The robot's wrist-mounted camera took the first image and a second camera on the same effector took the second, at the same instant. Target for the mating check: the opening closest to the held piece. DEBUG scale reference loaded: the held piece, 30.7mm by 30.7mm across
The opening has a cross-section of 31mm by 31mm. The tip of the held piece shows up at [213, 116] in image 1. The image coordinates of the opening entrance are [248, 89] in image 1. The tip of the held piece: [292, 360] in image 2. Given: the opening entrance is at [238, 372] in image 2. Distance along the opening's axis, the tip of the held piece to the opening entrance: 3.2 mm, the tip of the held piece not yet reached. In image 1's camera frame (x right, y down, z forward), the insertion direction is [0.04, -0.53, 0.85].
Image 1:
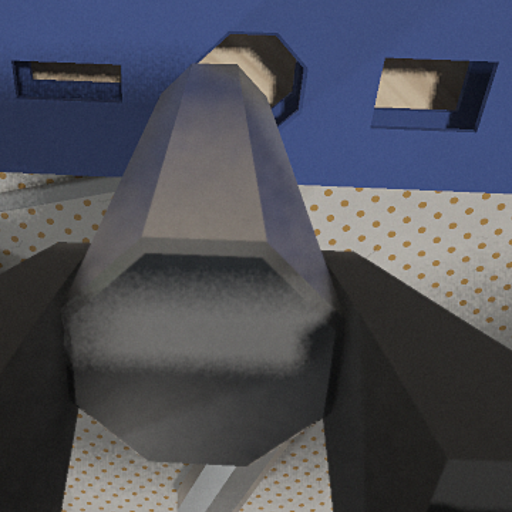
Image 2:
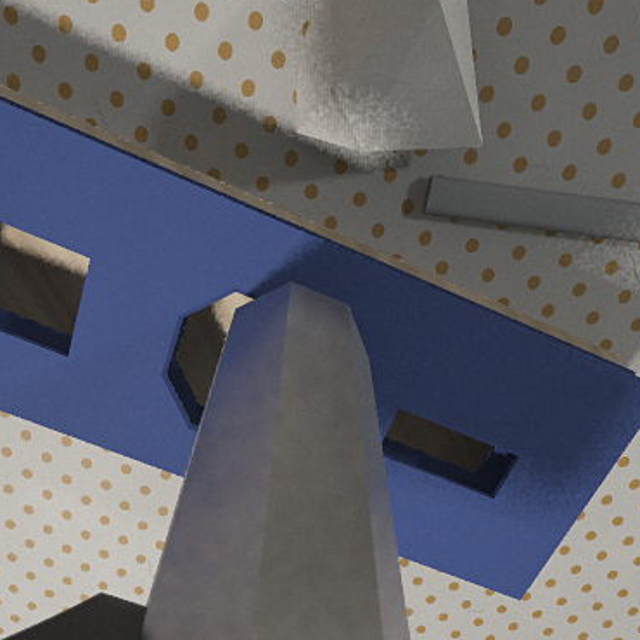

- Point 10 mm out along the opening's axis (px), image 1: [250, 101]
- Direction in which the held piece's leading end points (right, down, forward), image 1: [0.05, -0.40, 0.91]
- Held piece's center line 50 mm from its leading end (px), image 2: [283, 471]
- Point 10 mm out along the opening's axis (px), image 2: [236, 383]
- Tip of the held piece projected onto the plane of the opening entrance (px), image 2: [292, 357]
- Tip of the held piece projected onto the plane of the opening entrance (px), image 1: [213, 112]

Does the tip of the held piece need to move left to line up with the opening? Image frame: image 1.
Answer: No

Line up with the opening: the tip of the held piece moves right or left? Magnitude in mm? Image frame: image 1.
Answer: Right, 10.9 mm

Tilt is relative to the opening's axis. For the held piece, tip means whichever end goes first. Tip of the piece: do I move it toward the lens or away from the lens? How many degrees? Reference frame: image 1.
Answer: Toward the lens, 8.4°

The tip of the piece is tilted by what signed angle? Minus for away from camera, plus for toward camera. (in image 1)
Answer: -8.4°

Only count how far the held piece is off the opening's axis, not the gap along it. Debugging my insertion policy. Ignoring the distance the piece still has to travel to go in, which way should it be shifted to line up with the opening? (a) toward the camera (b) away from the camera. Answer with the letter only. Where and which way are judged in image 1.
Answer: a

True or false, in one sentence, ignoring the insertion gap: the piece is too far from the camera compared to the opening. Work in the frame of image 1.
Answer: True, it is too far from the camera.
